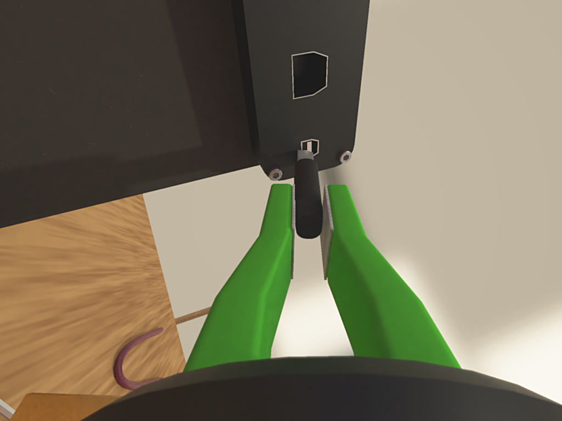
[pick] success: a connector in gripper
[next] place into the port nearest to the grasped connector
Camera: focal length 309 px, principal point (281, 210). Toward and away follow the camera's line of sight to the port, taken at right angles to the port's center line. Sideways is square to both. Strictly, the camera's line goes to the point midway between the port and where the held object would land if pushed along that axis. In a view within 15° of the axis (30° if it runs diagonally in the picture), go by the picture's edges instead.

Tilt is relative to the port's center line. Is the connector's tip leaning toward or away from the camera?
It's leaning away from the camera.

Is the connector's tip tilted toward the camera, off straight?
No.

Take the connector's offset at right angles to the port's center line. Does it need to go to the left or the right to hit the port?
right

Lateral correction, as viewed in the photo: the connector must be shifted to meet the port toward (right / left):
Right

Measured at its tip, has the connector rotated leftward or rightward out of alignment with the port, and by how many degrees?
Rightward, 16°
